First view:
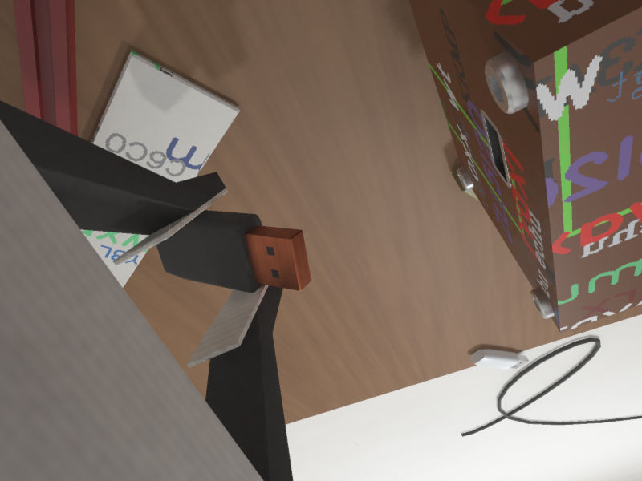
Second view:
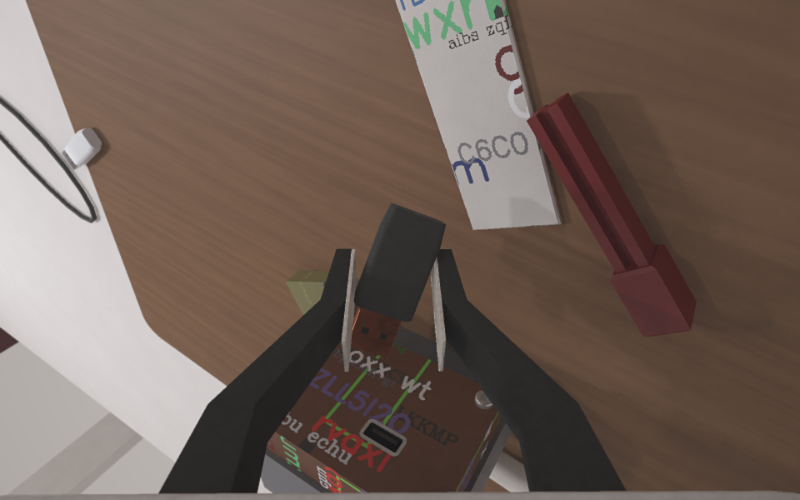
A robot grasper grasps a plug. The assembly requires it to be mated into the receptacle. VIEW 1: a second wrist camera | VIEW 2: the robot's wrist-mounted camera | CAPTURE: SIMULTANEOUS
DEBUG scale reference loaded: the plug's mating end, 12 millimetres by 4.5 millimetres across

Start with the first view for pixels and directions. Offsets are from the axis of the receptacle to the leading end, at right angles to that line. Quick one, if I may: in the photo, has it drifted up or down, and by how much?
Down, 3.2 mm
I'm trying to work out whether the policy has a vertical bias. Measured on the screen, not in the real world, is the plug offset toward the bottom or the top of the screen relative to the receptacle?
Bottom
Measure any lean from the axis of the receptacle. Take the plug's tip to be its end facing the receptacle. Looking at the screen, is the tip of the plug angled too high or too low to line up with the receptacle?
Too low
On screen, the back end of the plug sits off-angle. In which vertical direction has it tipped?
Up
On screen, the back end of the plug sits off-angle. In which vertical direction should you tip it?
Down
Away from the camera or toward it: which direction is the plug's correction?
Toward the camera.
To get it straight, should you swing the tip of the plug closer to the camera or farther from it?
farther
